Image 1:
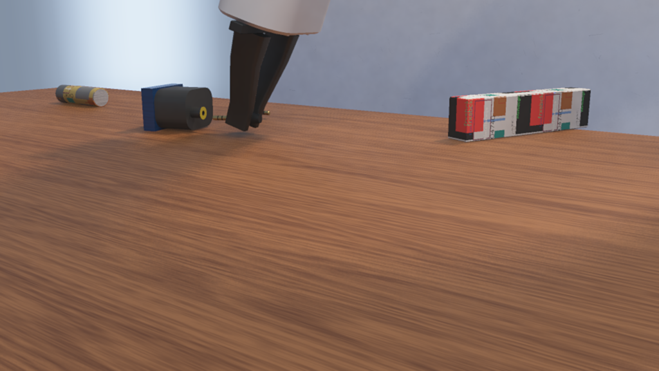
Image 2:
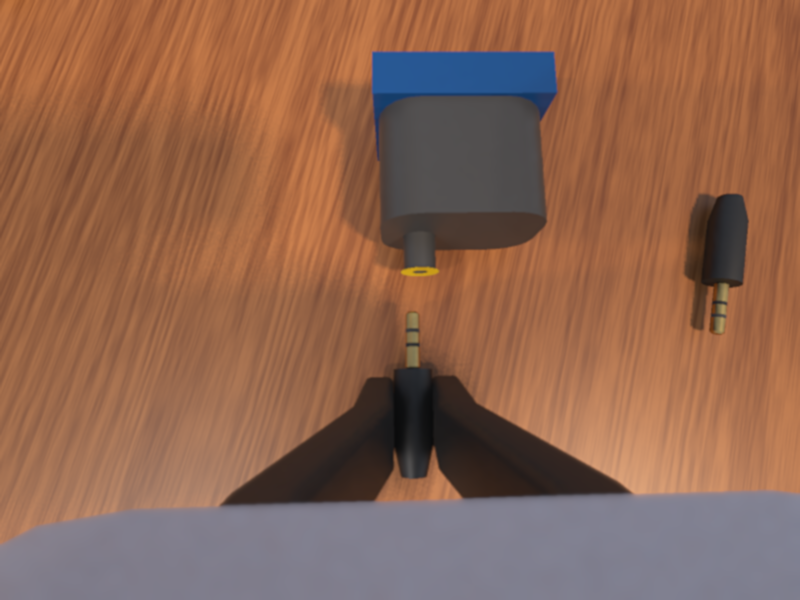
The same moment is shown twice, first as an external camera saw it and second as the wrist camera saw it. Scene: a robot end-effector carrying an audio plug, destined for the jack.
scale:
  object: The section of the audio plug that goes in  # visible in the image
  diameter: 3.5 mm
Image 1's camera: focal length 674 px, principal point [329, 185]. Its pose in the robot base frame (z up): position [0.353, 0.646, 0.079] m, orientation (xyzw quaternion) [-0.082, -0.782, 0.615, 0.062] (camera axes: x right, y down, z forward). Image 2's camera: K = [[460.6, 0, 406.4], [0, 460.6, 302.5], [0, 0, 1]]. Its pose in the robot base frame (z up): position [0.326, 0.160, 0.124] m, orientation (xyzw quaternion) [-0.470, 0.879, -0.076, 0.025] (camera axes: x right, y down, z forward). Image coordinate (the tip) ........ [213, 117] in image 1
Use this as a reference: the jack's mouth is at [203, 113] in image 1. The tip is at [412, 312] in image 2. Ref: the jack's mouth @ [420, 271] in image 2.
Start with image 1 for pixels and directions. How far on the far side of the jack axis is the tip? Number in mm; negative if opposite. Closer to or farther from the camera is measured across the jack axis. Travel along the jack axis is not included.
-2

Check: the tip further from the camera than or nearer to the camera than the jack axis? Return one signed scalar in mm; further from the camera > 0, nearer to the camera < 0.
-2

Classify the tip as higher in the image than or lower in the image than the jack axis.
lower

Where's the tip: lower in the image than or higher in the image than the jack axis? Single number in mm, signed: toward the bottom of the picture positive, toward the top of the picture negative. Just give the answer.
3

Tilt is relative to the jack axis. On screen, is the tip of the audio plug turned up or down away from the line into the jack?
down

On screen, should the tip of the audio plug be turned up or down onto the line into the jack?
up

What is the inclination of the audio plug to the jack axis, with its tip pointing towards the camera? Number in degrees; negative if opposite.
-1
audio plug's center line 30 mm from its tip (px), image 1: [249, 118]
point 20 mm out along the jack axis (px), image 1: [227, 114]
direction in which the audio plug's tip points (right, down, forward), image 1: [-0.93, -0.05, 0.37]
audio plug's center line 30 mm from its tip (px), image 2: [413, 437]
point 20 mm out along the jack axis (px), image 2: [422, 353]
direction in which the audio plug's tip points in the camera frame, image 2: [-0.01, -0.98, 0.19]
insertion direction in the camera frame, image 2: [-0.02, -0.99, 0.16]
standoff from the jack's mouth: 10 mm
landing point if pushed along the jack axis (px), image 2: [411, 274]
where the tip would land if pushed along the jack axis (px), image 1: [202, 117]

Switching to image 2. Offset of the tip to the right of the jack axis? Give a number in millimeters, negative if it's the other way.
-2

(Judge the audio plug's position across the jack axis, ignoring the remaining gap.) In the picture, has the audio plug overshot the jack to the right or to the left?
It has overshot to the left.
